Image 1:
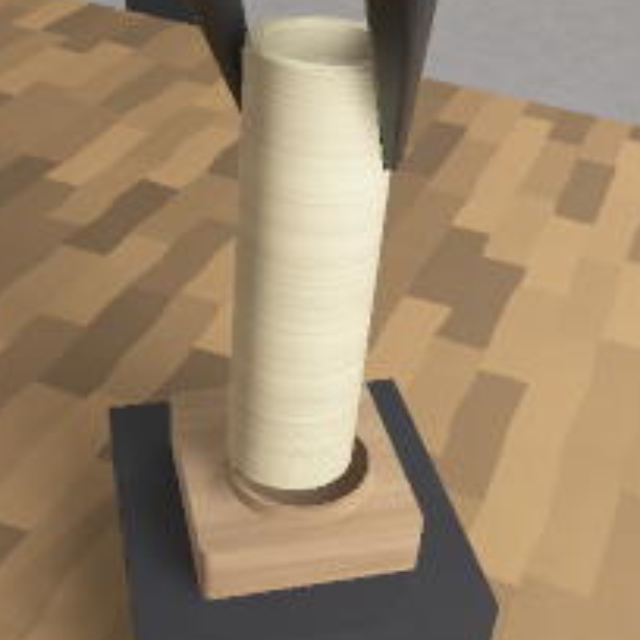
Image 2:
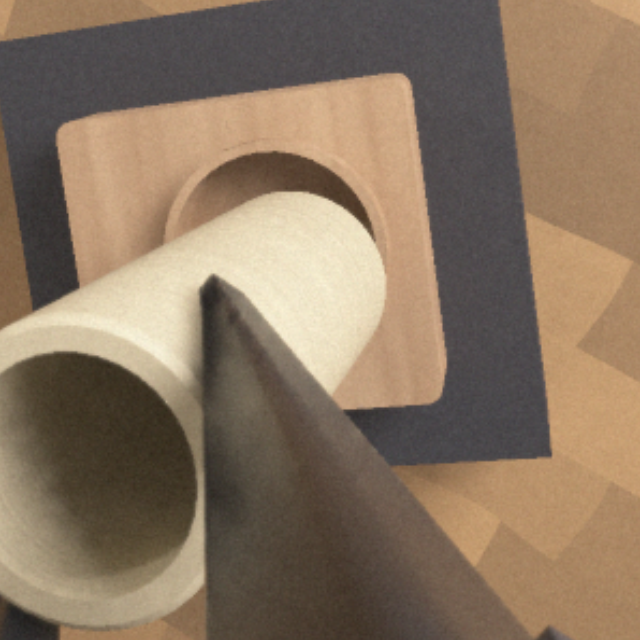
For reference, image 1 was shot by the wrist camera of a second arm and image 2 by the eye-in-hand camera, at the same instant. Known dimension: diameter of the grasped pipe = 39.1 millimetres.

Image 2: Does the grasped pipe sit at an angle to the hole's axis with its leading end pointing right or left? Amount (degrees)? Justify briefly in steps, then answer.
Leading end at [291, 284]
50 mm back along its center line: [232, 336]
If it were straight, that would be at [245, 347]
The difference has a component of 13.1 px left
At about 5.69 px/mm, that's 13.1 / 5.69 = 2.3 mm
Its tail end leans asin(2.3 / 50) = 3° that way, so its leading end points right
Answer: 3 deg right
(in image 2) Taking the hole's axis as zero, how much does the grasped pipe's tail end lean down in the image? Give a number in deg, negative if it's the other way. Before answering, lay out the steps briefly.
Leading end at [291, 284]
50 mm back along its center line: [232, 336]
If it were straight, that would be at [245, 347]
The difference has a component of 9.5 px up in the image
At about 5.62 px/mm, that's 9.5 / 5.62 = 1.7 mm
Its tail end leans asin(1.7 / 50) = 2° that way, so its leading end points down in the image
Answer: -2
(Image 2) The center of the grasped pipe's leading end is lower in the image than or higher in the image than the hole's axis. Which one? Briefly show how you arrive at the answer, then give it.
Leading end at [291, 284], hole at [273, 253]
Gap along the axis ≈ 9.2 mm
Pushed straight in, it lands at [298, 275]
Its miss has a component of 20.2 px down in the image
Scale that way ≈ 4.56 px/mm
Offset = 20.2 / 4.56 = 4.4 mm
Answer: Lower
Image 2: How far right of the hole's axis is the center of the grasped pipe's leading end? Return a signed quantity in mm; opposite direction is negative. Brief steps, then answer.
Leading end at [291, 284], hole at [273, 253]
Gap along the axis ≈ 9.2 mm
Pushed straight in, it lands at [298, 275]
Its miss has a component of 25.6 px right
Scale that way ≈ 4.61 px/mm
Offset = 25.6 / 4.61 = 5.6 mm
Answer: 5.6
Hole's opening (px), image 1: [301, 458]
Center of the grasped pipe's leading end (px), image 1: [289, 448]
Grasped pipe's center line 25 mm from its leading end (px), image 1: [295, 384]
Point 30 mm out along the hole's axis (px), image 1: [305, 385]
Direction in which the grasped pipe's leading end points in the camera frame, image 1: [-0.11, 0.78, 0.61]
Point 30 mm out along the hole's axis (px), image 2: [246, 283]
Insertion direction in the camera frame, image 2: [0.27, -0.15, 0.95]
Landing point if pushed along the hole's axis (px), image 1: [288, 469]
